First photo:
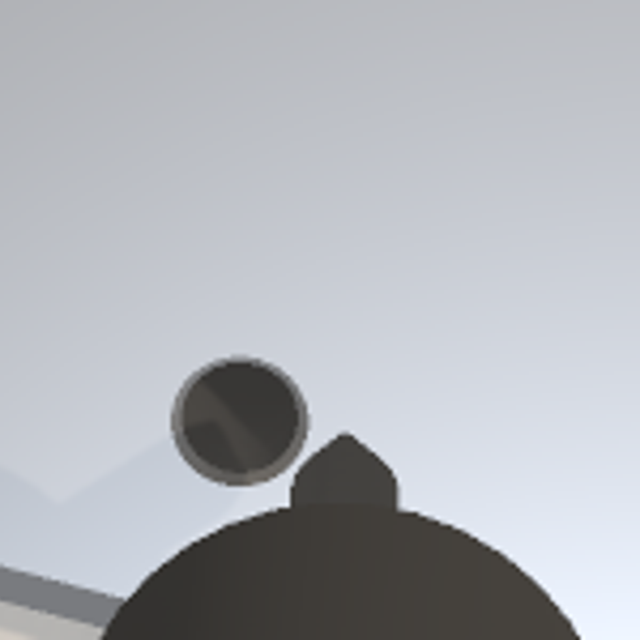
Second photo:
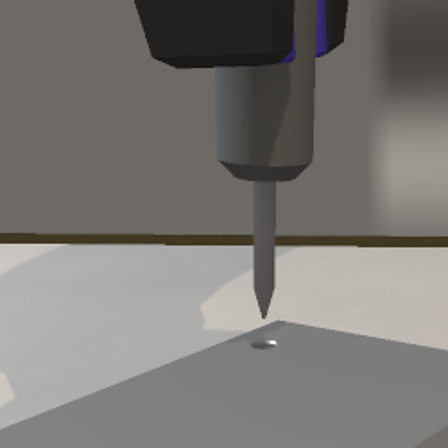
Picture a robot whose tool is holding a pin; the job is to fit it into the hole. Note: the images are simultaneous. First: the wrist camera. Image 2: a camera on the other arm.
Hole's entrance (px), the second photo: x=264, y=344
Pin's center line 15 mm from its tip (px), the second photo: x=264, y=195
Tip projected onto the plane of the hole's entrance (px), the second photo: x=265, y=351
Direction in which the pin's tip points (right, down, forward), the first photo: [0.04, -0.11, 0.99]
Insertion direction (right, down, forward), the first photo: [0.01, -0.18, 0.98]
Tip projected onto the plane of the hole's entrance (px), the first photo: x=341, y=372
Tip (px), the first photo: x=345, y=439
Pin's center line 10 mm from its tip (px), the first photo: x=343, y=594
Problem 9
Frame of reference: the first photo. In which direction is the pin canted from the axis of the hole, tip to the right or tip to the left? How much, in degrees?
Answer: 1° right
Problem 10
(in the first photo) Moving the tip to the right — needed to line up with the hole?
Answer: No
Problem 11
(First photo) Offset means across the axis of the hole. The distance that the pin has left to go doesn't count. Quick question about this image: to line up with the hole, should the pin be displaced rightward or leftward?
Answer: It should be displaced leftward.
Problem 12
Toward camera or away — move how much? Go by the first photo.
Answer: 1 mm away from the camera.
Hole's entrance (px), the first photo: x=239, y=421
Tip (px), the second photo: x=263, y=318
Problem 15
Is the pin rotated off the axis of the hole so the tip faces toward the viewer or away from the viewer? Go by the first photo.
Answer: Away
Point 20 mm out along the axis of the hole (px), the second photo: x=254, y=185
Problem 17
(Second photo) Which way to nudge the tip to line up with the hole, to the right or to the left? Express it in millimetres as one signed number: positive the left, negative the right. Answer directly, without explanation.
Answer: 0
